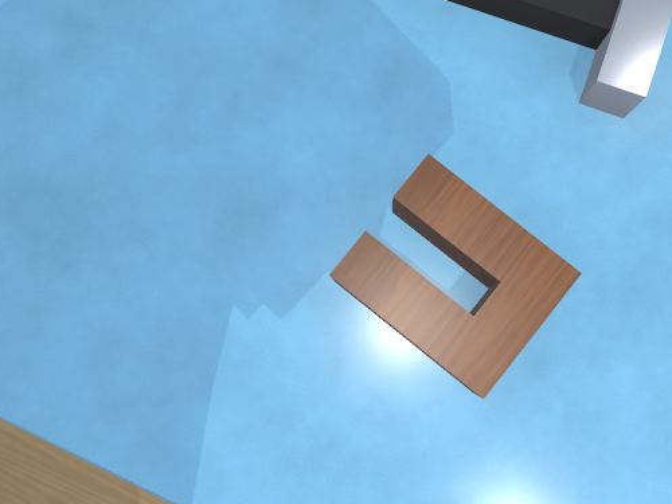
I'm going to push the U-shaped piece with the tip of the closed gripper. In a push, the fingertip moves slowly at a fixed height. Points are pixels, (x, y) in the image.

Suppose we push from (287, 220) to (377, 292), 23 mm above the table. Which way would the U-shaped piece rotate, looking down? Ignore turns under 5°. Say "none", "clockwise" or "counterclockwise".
counterclockwise
